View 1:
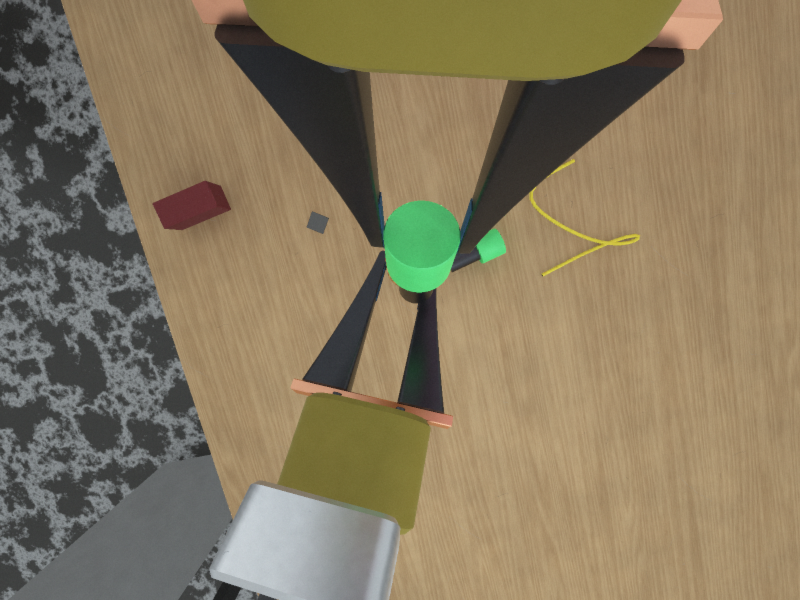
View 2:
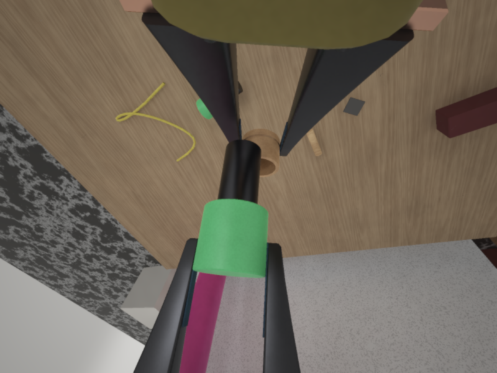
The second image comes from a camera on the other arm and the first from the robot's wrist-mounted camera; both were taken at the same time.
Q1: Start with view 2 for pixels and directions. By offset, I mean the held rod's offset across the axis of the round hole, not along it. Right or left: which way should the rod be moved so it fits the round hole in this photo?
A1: right
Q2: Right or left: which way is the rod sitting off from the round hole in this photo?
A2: left
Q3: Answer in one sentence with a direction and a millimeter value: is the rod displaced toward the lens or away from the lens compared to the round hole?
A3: It is displaced 20 mm toward the lens.
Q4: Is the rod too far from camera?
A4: No
